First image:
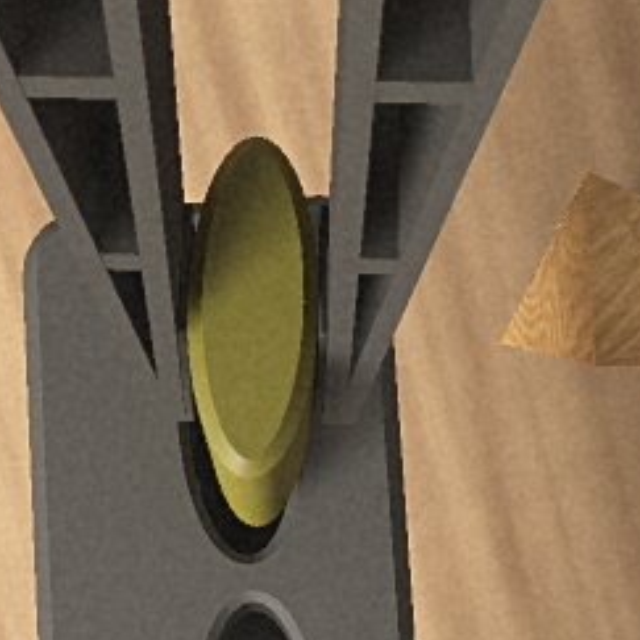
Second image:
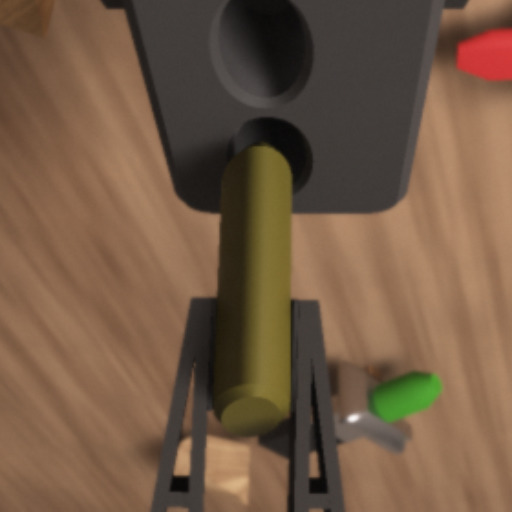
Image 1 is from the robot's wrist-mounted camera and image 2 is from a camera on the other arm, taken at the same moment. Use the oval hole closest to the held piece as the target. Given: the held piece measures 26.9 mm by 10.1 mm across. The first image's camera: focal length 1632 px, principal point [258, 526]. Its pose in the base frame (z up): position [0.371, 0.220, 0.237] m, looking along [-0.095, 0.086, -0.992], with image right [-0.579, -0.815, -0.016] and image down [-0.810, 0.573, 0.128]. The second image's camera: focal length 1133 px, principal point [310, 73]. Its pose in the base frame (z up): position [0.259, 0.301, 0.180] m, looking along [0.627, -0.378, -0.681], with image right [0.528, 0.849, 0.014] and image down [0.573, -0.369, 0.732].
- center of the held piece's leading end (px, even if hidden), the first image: [260, 390]
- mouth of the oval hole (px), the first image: [240, 416]
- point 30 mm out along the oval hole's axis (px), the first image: [230, 343]
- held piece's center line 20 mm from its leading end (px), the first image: [256, 343]
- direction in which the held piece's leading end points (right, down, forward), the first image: [0.02, 0.11, 0.99]
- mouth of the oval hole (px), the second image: [270, 161]
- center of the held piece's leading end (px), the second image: [256, 178]
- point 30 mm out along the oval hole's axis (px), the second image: [266, 370]
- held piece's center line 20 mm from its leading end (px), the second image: [253, 312]
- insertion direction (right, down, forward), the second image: [0.00, -0.88, 0.48]
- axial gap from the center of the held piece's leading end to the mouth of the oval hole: 1.7 mm
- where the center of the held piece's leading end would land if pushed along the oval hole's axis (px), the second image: [256, 167]
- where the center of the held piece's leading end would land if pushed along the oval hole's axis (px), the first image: [260, 393]
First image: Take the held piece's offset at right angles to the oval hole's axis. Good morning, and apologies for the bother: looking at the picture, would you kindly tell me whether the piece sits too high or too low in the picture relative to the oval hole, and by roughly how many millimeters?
Too high, by 2.2 mm
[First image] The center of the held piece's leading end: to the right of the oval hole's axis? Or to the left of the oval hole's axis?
right
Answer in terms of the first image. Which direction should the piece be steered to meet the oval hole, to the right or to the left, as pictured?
It should be steered to the left.
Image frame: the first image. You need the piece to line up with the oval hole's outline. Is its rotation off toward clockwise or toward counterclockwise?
It's off toward clockwise.
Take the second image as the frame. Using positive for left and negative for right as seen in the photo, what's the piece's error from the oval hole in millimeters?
+1.9 mm
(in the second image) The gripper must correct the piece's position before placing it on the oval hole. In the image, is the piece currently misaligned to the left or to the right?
To the left
